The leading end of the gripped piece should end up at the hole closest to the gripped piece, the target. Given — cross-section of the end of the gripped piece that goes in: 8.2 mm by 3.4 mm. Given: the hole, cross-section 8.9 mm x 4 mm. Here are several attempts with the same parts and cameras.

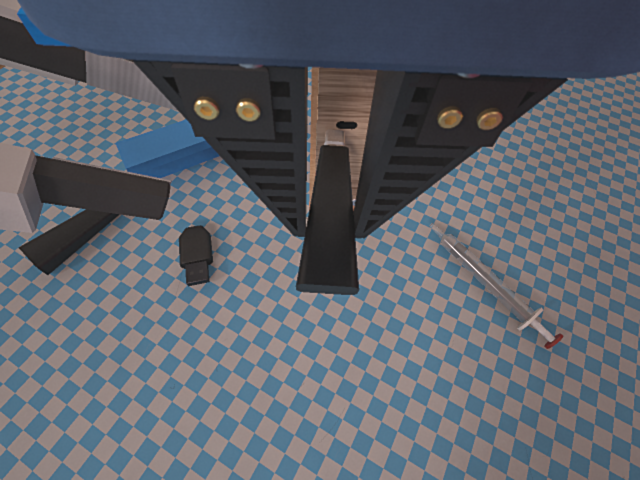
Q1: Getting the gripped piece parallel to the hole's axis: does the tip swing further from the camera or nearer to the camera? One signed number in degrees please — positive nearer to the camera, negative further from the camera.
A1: -8
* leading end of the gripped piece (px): (335, 132)
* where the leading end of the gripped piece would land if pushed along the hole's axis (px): (335, 130)
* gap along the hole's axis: 0.0009 m

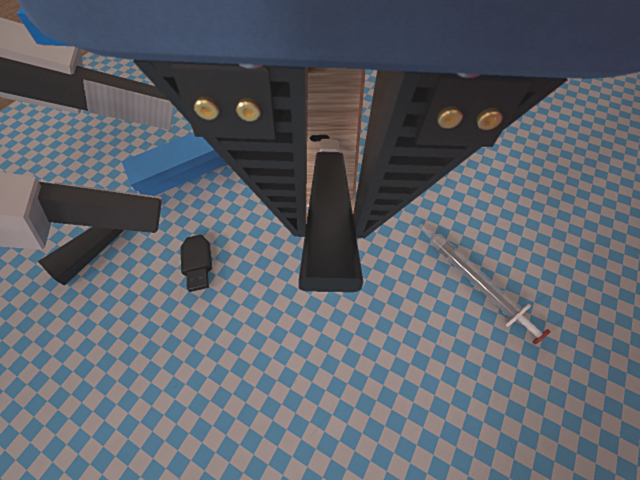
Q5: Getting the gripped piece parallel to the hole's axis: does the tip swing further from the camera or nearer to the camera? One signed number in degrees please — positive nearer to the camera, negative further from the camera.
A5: 0
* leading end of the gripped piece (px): (329, 141)
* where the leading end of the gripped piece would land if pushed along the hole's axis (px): (329, 137)
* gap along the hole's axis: 0.0027 m

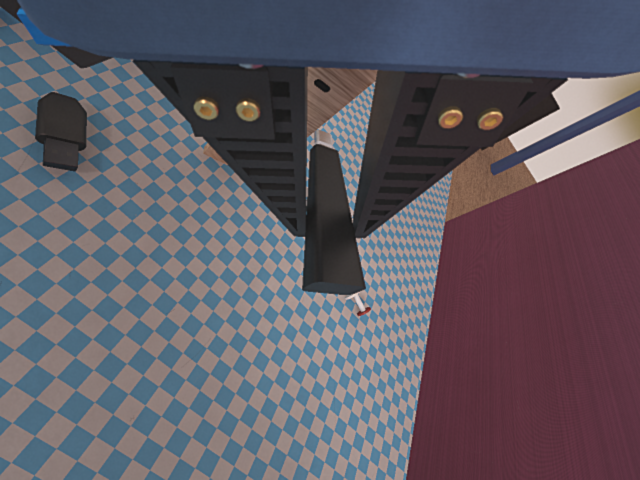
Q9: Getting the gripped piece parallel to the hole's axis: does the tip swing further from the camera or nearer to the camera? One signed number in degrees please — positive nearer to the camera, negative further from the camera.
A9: -4
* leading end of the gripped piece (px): (322, 134)
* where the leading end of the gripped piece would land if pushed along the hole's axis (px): (321, 88)
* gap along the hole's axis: 0.0282 m

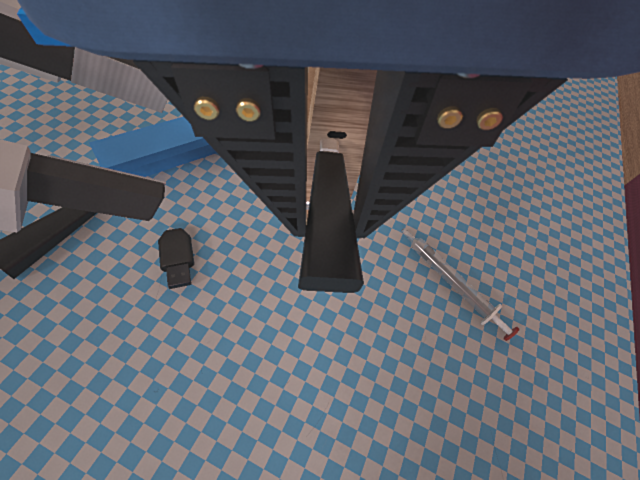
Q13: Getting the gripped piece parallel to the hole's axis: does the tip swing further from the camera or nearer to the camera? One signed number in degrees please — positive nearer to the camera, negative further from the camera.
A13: -1
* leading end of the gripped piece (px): (329, 141)
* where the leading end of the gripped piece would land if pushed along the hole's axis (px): (328, 134)
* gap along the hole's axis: 0.0049 m

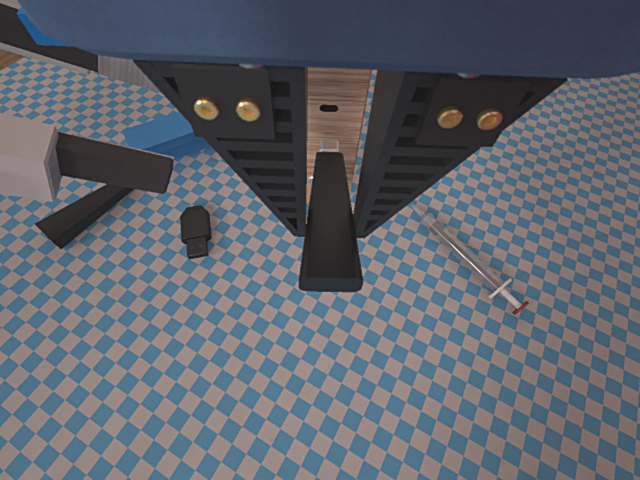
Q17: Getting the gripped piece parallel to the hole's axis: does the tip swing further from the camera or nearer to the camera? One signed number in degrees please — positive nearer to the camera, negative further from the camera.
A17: 0
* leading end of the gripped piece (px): (329, 141)
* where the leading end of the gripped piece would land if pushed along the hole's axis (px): (329, 108)
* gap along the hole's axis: 0.0217 m

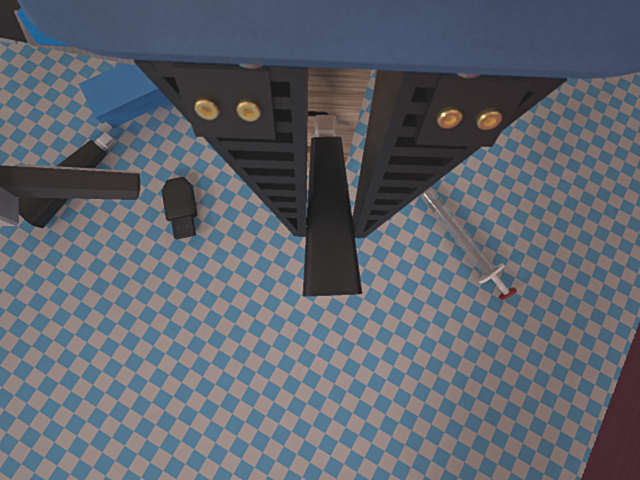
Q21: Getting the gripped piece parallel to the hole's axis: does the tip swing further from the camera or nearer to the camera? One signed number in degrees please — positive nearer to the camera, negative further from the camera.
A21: -6
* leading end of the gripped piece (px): (325, 116)
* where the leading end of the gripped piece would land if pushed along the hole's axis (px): (325, 112)
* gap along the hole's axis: 0.0016 m

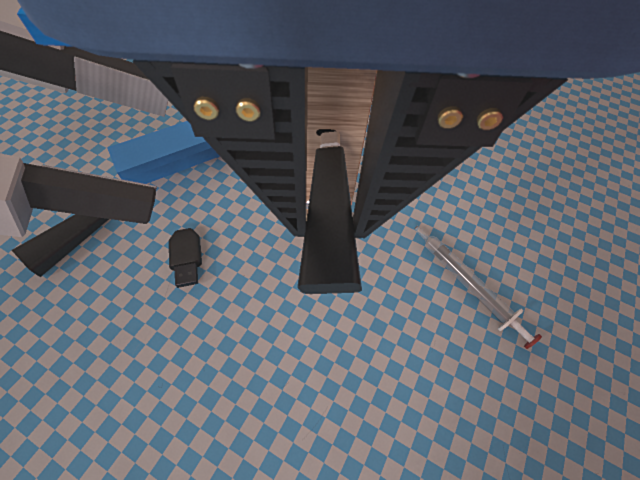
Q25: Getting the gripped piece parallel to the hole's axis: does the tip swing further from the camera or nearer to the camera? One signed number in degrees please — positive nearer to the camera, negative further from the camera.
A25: -6
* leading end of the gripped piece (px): (330, 134)
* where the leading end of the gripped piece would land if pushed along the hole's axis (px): (330, 131)
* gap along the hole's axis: 0.0017 m

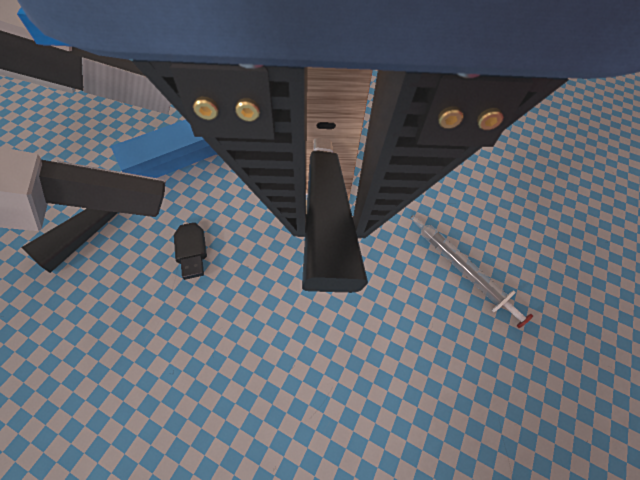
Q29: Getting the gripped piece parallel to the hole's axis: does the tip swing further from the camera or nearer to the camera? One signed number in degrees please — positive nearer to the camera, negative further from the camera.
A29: 0
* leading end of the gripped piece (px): (322, 141)
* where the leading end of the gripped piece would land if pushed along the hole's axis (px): (321, 124)
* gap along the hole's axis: 0.0102 m
